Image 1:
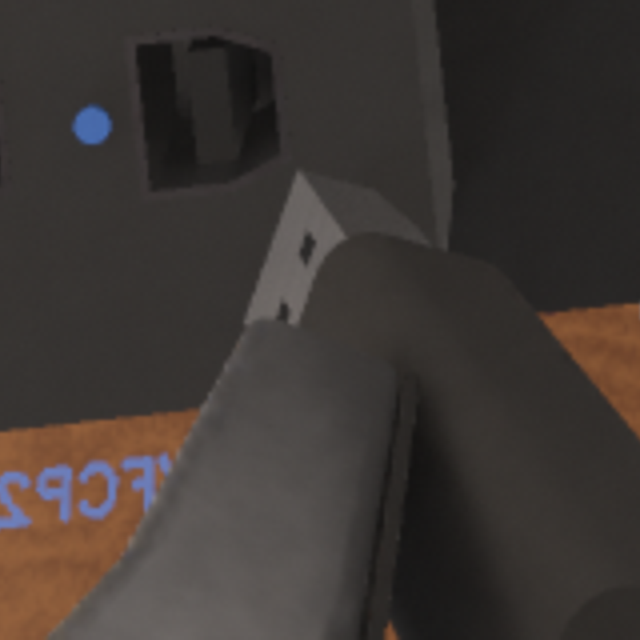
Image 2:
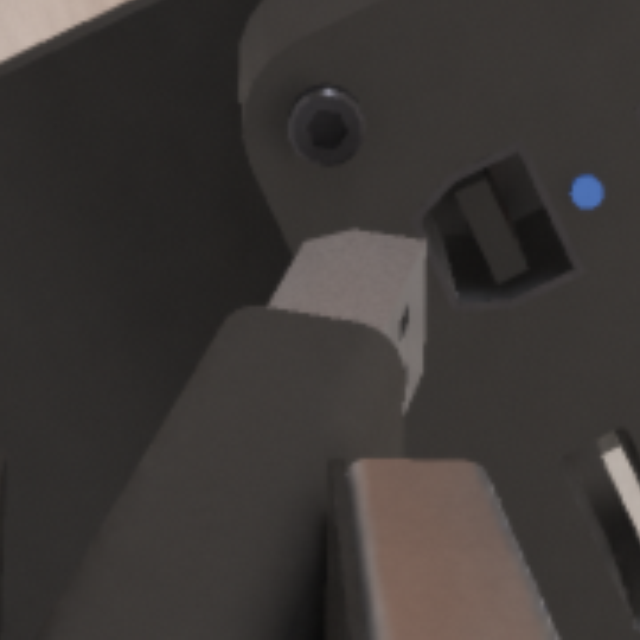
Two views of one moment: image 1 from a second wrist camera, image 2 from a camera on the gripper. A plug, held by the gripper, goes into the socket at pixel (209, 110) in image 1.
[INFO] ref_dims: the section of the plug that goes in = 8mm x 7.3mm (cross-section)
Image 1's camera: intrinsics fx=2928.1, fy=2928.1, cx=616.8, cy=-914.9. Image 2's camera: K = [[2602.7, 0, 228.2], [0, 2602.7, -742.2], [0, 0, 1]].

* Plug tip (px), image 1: (334, 260)
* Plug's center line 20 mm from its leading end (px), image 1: (438, 414)
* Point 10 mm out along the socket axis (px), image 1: (185, 173)
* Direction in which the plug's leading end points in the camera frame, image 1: [-0.33, 0.03, 0.94]
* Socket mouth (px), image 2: (493, 235)
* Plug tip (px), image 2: (365, 294)
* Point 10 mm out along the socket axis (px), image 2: (511, 295)
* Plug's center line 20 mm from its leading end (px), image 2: (271, 478)
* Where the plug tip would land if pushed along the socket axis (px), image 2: (353, 221)
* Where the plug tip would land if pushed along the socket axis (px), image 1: (353, 178)
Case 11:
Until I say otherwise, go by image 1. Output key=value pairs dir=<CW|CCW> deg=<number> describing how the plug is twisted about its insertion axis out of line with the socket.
dir=CW deg=27
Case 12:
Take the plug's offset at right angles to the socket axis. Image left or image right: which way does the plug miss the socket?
Image right
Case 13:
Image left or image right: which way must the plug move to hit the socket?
Image left
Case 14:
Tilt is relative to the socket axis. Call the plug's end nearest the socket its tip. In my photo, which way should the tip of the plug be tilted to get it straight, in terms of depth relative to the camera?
Toward the camera
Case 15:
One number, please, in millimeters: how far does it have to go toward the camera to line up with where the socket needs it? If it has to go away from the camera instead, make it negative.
+1 mm
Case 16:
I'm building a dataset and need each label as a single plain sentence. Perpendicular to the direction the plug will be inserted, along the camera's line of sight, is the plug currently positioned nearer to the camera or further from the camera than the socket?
It is positioned further from the camera.
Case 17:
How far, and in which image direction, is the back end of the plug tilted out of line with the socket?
18° to the right
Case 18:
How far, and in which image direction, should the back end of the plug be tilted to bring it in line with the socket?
18° to the left
